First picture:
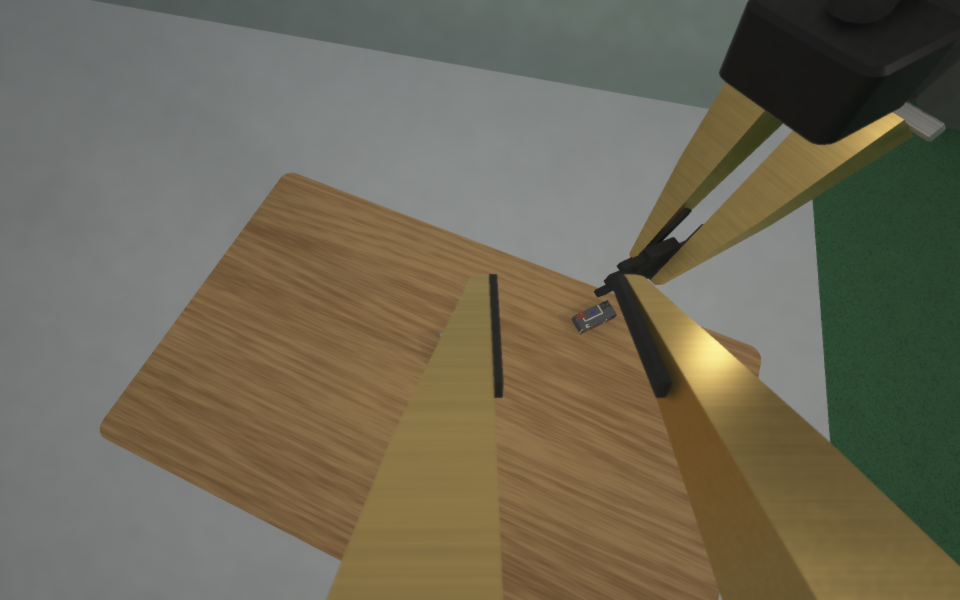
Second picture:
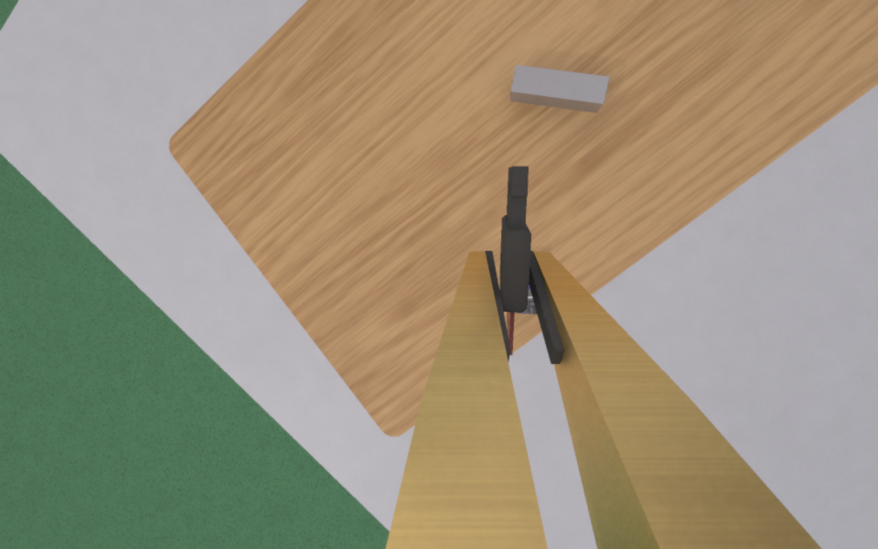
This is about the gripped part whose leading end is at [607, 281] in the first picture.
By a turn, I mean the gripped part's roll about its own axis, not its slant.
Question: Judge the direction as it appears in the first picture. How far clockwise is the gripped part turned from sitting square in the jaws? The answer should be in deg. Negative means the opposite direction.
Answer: +8.6
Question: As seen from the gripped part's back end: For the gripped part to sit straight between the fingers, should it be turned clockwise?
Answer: yes
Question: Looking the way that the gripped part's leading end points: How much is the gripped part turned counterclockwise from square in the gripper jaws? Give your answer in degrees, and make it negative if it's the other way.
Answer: +8.6
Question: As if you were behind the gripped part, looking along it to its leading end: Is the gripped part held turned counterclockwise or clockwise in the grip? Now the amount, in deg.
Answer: 8.6° counterclockwise
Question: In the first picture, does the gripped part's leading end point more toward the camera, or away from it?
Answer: toward
